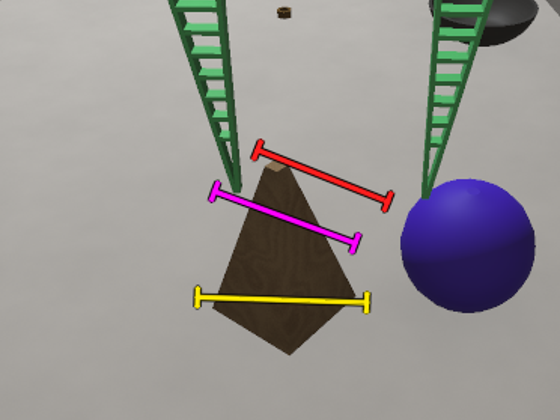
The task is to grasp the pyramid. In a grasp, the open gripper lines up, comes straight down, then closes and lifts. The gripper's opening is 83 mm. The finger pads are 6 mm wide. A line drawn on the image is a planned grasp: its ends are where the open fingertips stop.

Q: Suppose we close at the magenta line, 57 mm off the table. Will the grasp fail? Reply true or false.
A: false
